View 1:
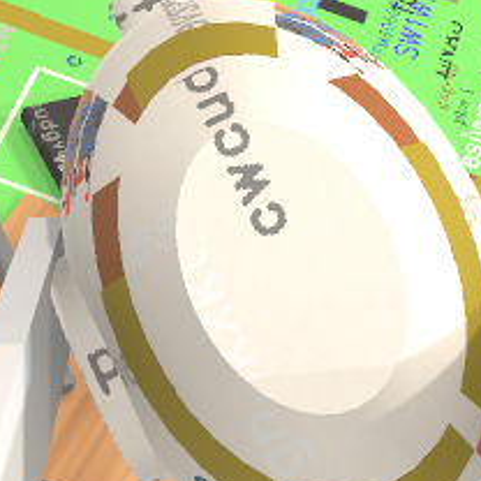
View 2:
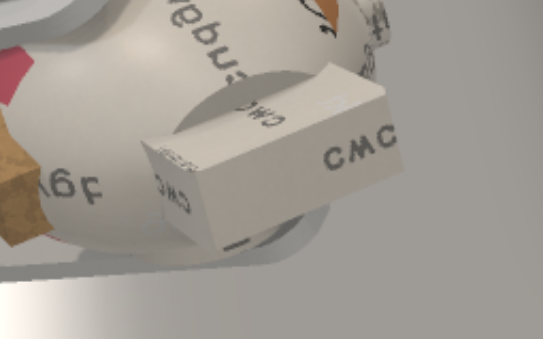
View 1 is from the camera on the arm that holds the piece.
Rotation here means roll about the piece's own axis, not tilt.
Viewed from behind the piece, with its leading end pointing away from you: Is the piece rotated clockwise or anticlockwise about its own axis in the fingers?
anticlockwise
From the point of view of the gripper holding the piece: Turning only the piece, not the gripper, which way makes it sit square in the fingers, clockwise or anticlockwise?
clockwise
